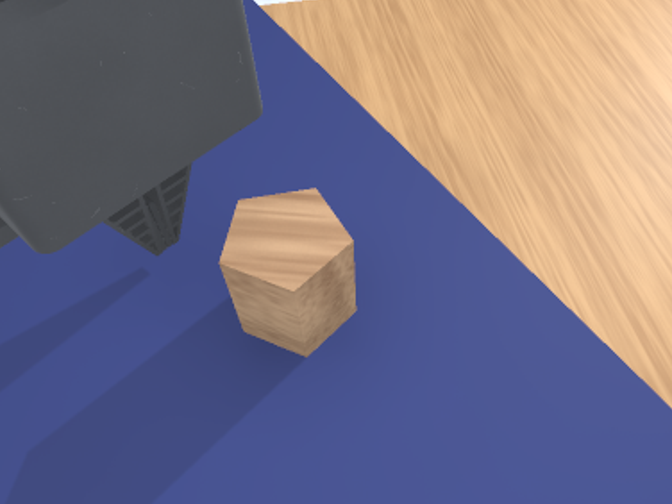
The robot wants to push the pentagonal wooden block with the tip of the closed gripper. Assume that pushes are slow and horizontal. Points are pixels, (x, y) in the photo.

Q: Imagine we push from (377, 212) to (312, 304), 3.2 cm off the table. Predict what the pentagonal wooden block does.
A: It slides, and turns clockwise by about 50° (seen from above).
